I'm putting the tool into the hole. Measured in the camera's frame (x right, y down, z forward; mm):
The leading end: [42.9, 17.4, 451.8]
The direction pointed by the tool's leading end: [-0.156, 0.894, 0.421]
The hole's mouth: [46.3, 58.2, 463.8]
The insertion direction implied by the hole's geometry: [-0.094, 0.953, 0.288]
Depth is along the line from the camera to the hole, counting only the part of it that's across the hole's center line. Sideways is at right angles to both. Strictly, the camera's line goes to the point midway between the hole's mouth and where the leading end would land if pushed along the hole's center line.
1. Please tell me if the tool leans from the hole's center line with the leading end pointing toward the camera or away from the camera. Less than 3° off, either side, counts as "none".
Away

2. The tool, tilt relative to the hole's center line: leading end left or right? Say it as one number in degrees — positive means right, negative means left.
-5

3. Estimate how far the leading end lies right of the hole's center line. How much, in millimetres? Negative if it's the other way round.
-7
